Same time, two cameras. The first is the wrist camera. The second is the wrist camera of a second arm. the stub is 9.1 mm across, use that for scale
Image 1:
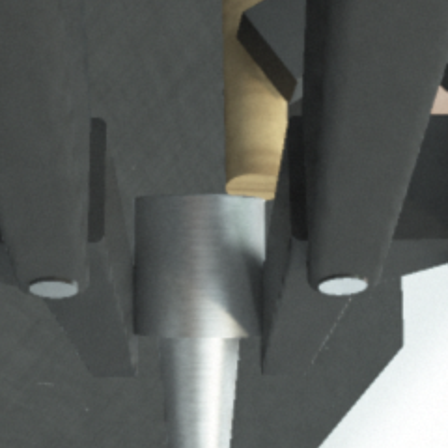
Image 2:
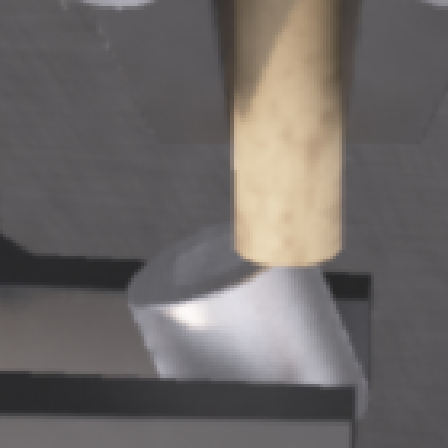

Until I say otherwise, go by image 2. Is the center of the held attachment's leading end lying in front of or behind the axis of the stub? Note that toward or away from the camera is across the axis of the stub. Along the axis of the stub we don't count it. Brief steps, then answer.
Image 2: leading end at (213, 257), stub at (287, 244)
Image 1: leading end at (198, 198), stub at (257, 187)
Let g be the gap along the axis, d the offset away from image 2's camera, and s the offset to the right in image 2
s ≈ -6.7 mm
In image 2 it looks 1.2 mm out along the axis: 0.92 g - 0.4 d - 0.01 s = 1.2
In image 1 it looks -7.9 mm across the axis (right is positive): -0.98 d - 0.2 s = -7.9
Solving: g = 5.3 mm, d = 9.4 mm
=> behind

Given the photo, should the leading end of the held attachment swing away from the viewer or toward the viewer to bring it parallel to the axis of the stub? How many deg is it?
2° toward
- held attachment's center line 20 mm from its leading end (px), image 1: (198, 348)
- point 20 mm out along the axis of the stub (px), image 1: (261, 321)
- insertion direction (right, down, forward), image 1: [-0.01, -0.96, 0.30]
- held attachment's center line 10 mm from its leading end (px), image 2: (252, 350)
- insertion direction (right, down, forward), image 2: [0.00, -0.95, -0.30]
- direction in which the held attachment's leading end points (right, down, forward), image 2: [-0.36, -0.90, -0.26]
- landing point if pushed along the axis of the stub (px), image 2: (212, 204)
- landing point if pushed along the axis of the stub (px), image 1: (198, 162)

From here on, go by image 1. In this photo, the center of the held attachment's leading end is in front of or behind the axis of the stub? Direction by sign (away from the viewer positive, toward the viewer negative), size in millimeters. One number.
-8.1

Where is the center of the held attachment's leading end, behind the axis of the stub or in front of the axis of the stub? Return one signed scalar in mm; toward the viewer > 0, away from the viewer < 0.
8.1

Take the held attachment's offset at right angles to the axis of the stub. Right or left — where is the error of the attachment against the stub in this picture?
Left

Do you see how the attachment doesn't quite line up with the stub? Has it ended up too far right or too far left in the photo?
It's ended up too far left.
